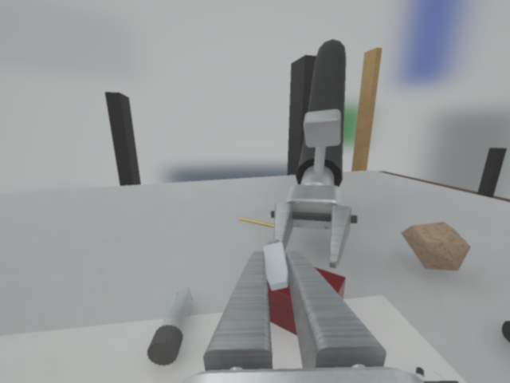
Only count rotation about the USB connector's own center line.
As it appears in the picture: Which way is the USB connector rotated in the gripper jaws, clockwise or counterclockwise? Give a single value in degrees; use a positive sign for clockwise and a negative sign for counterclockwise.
-14

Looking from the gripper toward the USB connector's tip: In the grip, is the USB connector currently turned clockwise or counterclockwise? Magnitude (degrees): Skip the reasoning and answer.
Counterclockwise, 14°

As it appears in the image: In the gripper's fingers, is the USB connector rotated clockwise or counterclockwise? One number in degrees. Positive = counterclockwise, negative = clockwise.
14
